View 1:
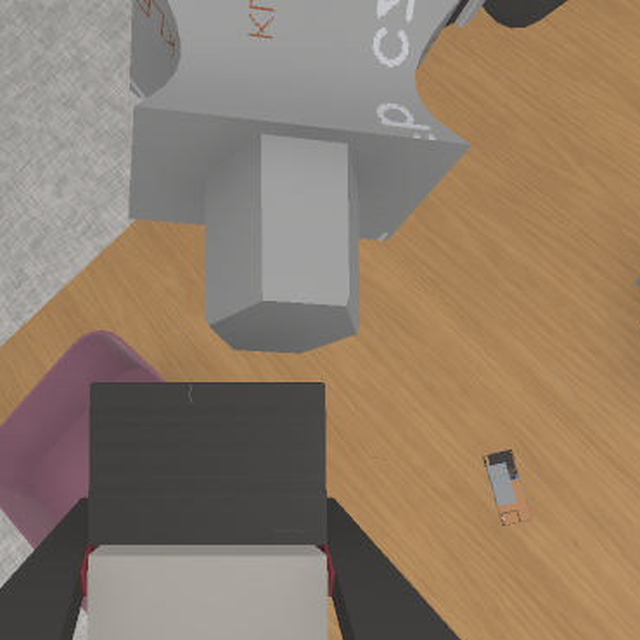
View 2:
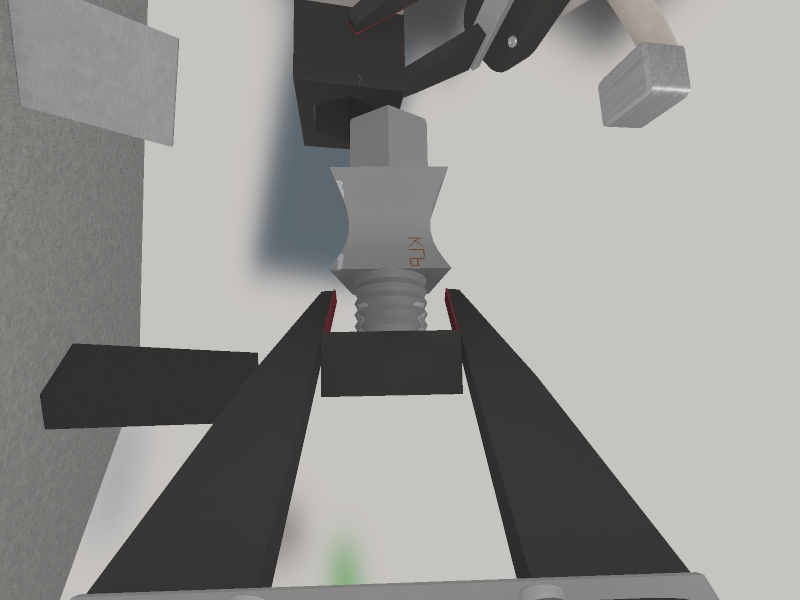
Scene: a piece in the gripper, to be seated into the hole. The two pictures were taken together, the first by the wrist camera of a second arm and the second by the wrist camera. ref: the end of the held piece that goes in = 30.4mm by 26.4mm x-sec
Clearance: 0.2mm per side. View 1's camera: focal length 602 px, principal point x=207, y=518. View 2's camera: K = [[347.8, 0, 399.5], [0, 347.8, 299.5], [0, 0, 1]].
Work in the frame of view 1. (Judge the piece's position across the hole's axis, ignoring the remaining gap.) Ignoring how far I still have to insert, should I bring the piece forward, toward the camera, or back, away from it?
I should bring it back.

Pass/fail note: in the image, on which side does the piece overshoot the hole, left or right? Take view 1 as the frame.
Right

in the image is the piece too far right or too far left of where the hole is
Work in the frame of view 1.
too far right
